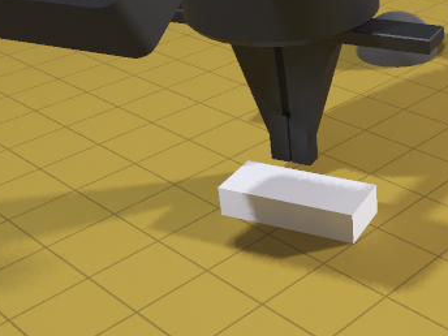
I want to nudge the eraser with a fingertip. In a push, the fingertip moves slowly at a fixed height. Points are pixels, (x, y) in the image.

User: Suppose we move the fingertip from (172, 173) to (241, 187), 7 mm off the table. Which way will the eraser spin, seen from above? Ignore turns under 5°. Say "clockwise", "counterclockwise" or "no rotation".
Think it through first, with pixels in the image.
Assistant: In the image, it goes mostly right.
The center of mass is at (298, 200).
The push's line passes through the center of mass.
Pushing right, through the center of mass, slides it with almost no turn.
Answer: no rotation
